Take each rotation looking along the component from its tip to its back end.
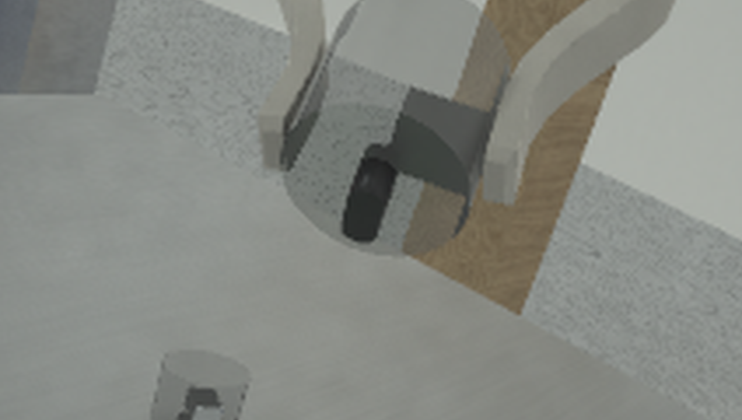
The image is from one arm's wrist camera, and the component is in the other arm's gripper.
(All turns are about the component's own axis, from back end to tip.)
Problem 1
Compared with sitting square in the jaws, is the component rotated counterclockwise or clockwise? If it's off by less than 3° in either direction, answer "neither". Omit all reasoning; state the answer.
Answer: clockwise
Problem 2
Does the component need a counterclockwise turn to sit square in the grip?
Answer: yes
